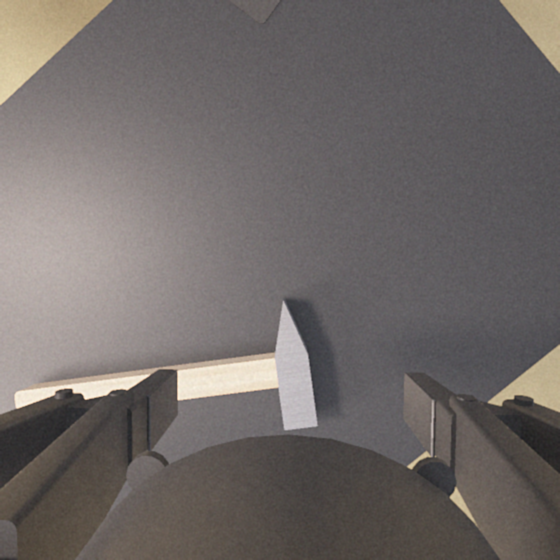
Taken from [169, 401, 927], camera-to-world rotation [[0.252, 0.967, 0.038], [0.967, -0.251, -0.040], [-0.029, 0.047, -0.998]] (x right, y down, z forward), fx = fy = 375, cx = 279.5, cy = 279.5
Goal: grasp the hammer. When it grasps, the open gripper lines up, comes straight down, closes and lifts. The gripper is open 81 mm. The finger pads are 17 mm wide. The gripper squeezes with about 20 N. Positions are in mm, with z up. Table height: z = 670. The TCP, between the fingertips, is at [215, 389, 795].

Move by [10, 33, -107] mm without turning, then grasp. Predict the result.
A finger hits the hammer on the way in.

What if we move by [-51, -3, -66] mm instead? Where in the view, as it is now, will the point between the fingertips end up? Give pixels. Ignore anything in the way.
[261, 260]

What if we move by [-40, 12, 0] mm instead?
[294, 276]

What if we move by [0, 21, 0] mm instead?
[346, 379]

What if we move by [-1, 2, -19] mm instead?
[295, 375]
